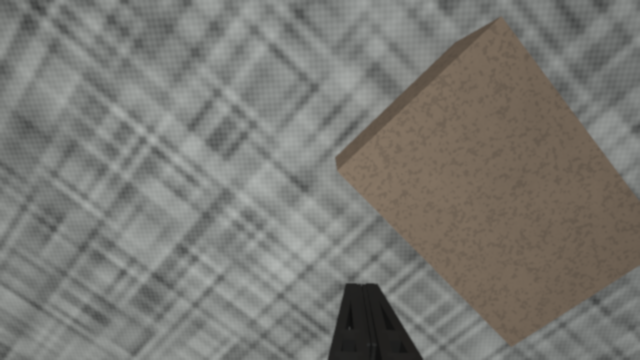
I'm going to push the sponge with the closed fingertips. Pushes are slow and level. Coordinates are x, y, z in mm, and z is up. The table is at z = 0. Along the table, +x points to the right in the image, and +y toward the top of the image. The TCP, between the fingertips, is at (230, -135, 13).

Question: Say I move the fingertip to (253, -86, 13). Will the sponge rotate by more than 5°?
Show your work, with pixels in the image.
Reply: The push goes from (360, 293) to (431, 177).
In the image, it goes mostly up.
The center of mass is at (483, 195).
The push's line passes left of the center of mass.
Pushing up, left of the center of mass, turns it clockwise.
Answer: Yes

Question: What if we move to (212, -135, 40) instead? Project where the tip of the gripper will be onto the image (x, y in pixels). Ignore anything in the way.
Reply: (314, 352)
